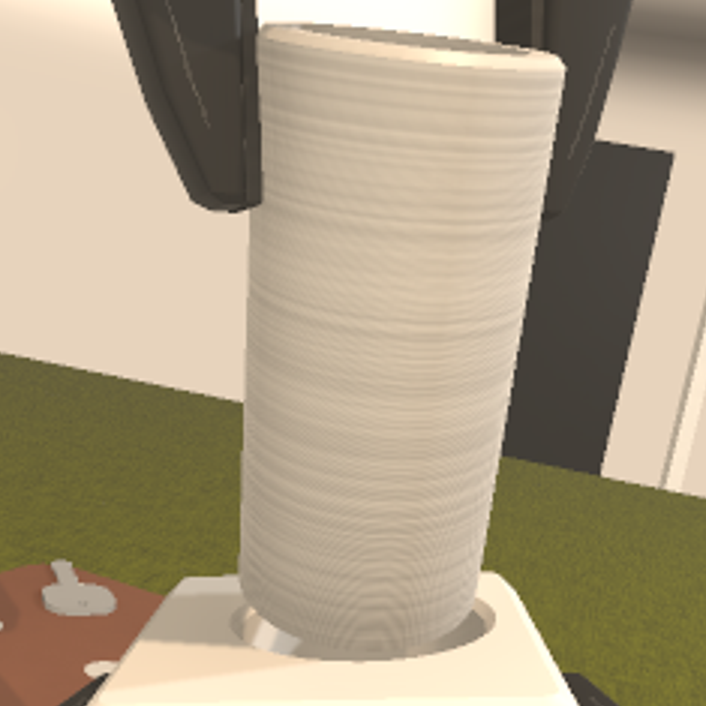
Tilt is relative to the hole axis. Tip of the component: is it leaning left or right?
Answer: Left.
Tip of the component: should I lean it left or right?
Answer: Right.
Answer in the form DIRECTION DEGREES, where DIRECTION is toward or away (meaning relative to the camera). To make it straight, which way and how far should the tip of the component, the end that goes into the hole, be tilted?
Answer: toward 18
